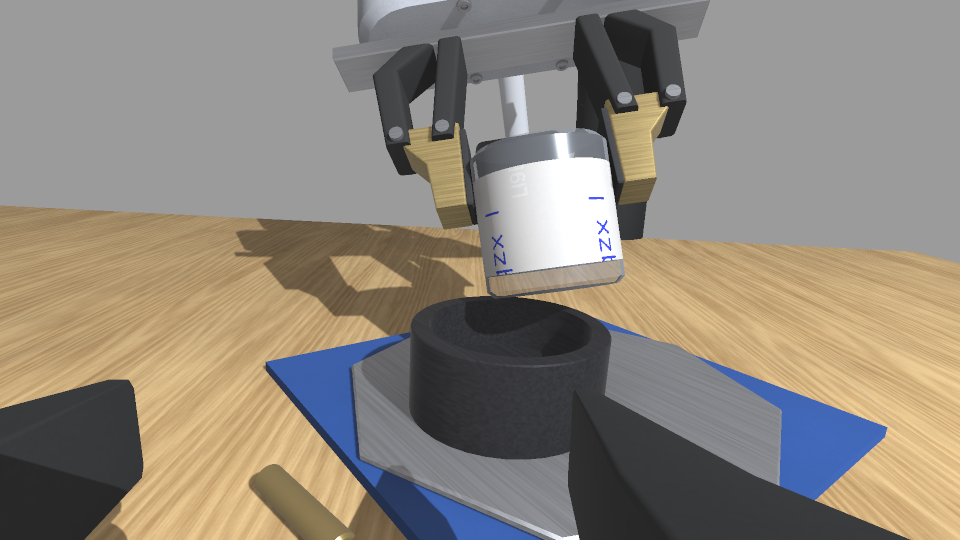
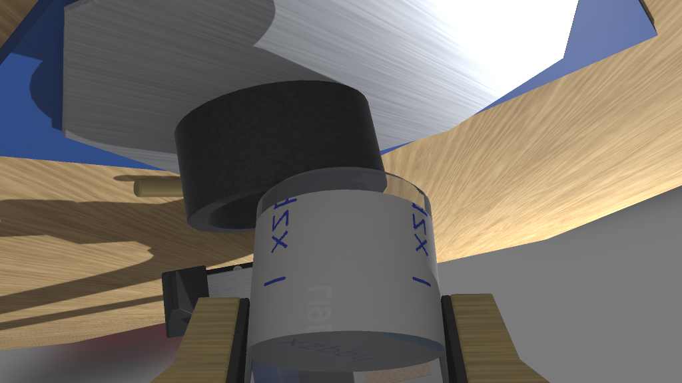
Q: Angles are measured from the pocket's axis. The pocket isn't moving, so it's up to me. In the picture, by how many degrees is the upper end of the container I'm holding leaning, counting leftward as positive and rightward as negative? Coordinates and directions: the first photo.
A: 12°
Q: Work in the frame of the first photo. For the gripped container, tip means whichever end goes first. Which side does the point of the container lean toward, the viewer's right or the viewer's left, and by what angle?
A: The viewer's right, 12°
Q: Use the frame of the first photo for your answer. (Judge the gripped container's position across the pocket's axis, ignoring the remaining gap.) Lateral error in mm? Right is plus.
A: 12.8 mm
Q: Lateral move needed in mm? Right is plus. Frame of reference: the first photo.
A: -12.8 mm
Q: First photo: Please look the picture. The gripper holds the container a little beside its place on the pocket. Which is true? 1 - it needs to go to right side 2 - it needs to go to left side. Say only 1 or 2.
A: 2
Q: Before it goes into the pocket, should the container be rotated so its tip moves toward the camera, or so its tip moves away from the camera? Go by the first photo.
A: It should be rotated so its tip moves away from the camera.
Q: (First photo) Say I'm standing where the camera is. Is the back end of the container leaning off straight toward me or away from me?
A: Away
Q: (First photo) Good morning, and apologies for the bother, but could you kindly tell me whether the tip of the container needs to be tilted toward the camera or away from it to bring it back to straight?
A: Away
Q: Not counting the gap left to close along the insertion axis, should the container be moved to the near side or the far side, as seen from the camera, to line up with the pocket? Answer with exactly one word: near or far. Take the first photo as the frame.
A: near
